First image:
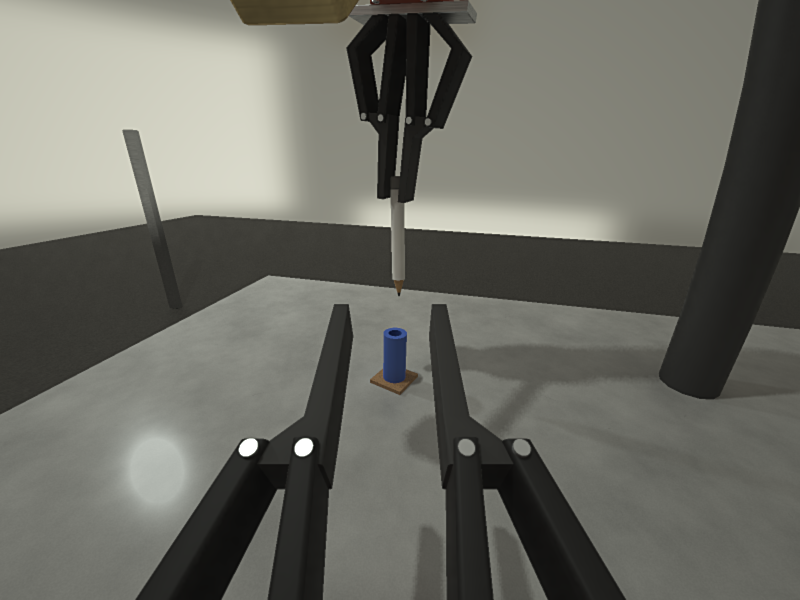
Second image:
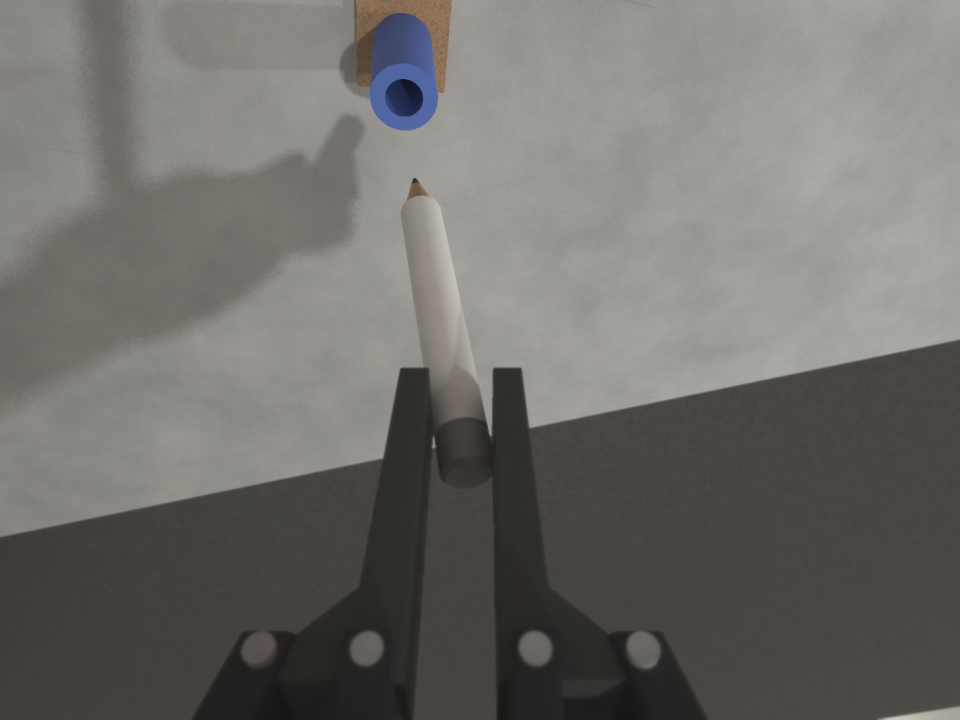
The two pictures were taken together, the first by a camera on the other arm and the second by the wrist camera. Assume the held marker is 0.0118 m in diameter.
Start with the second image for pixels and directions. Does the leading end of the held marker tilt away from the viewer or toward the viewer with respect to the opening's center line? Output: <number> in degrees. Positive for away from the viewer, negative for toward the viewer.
-4.2
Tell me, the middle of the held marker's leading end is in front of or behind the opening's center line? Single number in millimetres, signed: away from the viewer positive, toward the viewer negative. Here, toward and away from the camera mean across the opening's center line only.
+11.2
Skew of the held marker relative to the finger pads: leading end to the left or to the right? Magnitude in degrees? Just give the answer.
left, 9.8 degrees
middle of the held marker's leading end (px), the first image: (399, 296)
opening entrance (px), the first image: (395, 333)
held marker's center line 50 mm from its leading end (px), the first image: (398, 242)
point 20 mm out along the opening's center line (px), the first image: (395, 313)
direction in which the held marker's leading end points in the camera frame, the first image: [0.02, 0.96, 0.29]
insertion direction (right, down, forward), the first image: [-0.02, 0.92, 0.38]
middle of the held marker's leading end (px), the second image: (414, 179)
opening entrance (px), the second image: (404, 98)
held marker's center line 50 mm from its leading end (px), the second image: (435, 290)
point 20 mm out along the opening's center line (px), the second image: (404, 125)
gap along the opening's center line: 32.8 mm
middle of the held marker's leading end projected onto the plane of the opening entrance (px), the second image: (412, 130)
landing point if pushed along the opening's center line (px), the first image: (398, 327)
